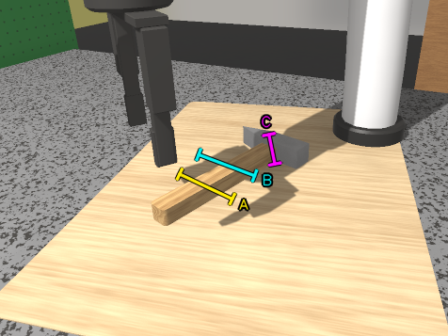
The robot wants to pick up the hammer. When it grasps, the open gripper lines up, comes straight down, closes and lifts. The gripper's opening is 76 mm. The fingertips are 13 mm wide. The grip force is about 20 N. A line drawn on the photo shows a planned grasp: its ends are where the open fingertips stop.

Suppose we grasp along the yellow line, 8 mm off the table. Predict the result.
It swings in the fingers, since they grip too far from its center of mass.
